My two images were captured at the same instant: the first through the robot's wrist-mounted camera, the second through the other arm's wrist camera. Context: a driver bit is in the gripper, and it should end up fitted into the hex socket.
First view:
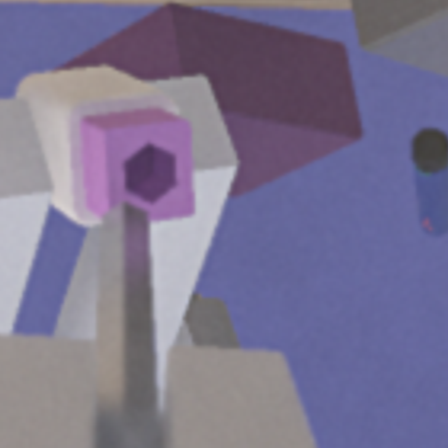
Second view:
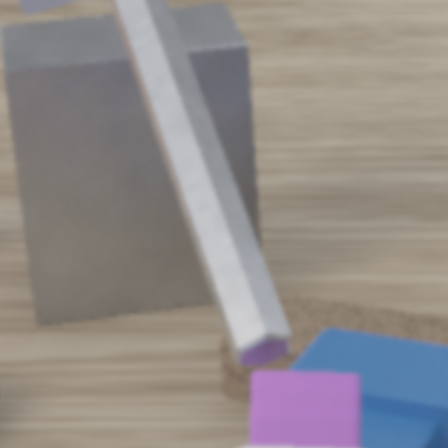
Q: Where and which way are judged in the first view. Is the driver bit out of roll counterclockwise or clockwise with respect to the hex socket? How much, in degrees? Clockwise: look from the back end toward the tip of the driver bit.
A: 2.8° counterclockwise

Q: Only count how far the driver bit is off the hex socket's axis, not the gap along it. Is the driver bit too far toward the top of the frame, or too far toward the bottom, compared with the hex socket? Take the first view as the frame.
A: Too far toward the bottom

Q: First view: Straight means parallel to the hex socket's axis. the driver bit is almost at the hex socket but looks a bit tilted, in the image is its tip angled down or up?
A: its tip is angled up.

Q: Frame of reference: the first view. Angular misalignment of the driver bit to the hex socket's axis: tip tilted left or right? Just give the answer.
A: right

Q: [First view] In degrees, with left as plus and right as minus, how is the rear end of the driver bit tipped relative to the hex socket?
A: +19.4°

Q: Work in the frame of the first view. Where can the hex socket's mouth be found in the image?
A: [150, 173]

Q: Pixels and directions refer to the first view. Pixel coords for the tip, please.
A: [126, 226]

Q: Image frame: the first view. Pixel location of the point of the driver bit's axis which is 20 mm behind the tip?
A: [126, 298]

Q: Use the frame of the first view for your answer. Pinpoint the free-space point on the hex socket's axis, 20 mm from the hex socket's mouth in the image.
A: [234, 222]

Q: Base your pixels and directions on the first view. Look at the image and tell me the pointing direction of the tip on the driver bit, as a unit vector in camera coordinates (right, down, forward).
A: [-0.02, -0.18, 0.98]

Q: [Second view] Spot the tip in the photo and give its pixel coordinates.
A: [264, 352]

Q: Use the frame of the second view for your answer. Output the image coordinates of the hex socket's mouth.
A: [303, 399]

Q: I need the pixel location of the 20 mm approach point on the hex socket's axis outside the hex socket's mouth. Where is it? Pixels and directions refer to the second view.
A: [307, 198]

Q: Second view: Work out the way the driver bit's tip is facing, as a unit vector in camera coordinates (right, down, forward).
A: [0.31, 0.81, -0.49]

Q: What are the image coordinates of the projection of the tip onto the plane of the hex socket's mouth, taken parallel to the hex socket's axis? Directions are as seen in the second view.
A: [264, 373]

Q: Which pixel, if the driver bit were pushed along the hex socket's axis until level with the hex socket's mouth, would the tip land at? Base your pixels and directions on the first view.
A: [119, 222]
